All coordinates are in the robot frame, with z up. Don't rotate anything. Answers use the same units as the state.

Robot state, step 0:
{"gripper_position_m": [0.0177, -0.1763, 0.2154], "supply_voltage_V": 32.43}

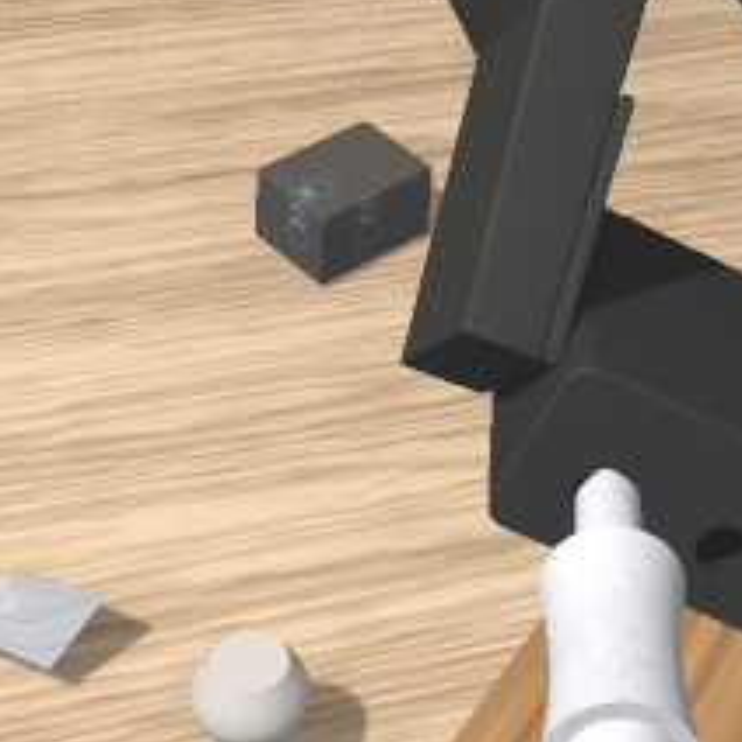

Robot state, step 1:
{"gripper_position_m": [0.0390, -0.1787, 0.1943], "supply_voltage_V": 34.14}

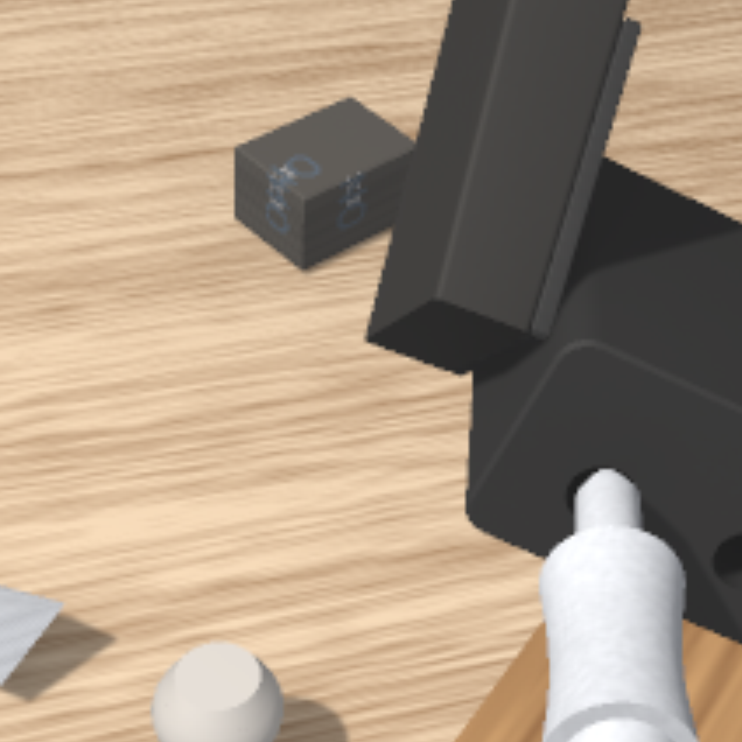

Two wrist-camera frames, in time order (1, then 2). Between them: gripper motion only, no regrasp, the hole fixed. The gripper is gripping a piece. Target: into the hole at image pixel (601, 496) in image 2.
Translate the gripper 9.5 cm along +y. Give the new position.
[0.0390, -0.0837, 0.1943]
